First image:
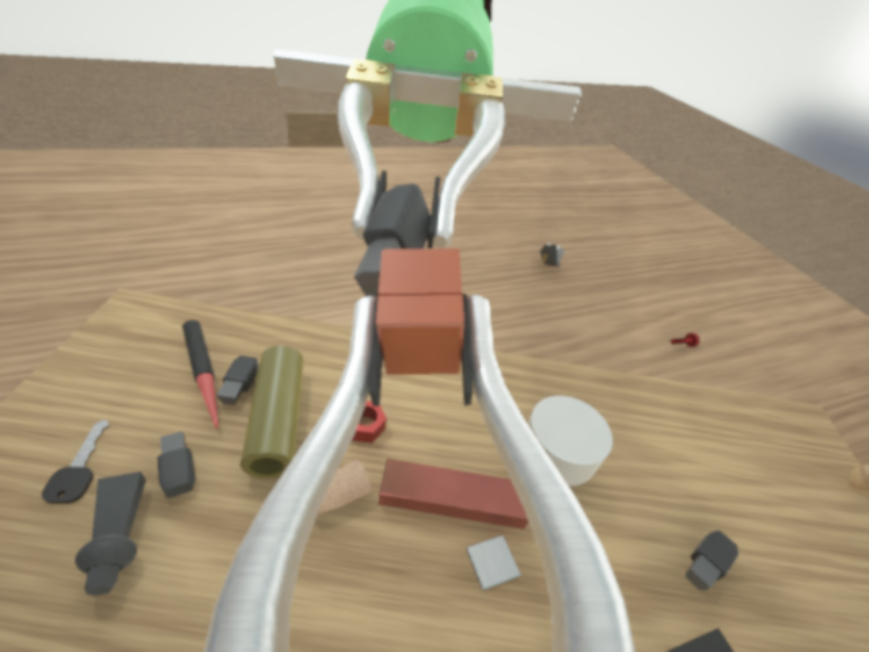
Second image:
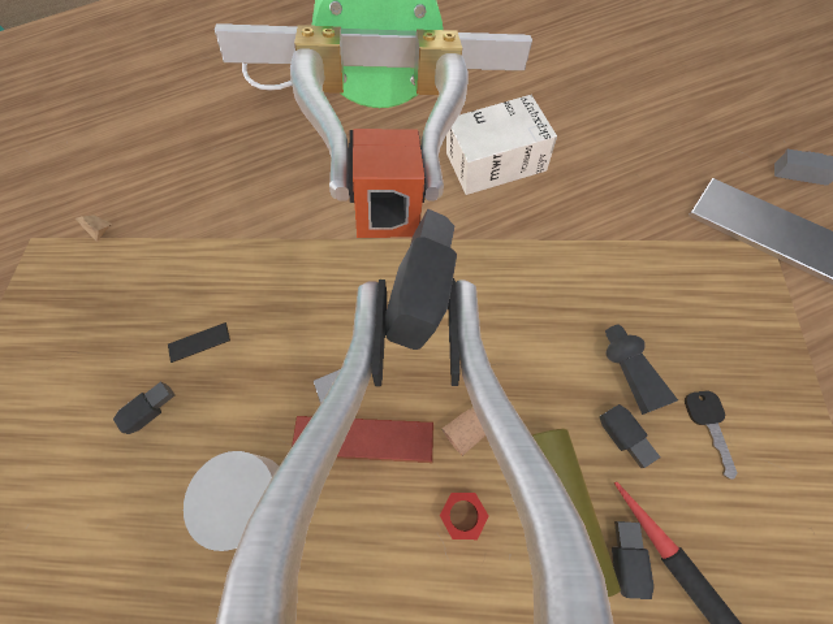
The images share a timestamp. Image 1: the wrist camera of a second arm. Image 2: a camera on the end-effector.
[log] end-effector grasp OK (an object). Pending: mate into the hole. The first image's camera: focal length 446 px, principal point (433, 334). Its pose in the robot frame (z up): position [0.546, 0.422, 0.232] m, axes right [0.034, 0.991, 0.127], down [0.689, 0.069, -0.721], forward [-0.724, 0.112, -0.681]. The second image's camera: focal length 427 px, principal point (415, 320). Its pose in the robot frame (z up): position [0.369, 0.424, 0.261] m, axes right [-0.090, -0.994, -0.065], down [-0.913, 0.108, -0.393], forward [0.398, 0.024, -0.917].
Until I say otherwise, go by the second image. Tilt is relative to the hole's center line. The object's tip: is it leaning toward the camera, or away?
away
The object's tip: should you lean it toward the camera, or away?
toward
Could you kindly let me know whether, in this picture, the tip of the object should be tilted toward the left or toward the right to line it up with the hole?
The tip should be tilted toward the left.
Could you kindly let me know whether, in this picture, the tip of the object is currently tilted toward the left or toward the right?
The tip is tilted toward the right.
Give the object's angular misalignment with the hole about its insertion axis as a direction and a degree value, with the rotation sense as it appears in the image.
clockwise 17 deg
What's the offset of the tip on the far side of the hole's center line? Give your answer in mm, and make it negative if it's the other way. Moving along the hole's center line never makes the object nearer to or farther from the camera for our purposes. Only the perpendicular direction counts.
+7.3
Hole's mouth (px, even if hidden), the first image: (422, 278)
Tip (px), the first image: (374, 287)
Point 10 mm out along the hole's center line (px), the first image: (422, 251)
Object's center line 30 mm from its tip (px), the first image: (404, 219)
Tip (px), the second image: (434, 228)
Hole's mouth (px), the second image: (388, 210)
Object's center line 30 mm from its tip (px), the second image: (416, 306)
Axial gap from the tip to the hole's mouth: 1.7 mm
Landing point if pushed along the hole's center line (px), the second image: (433, 224)
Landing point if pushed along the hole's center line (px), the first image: (373, 292)
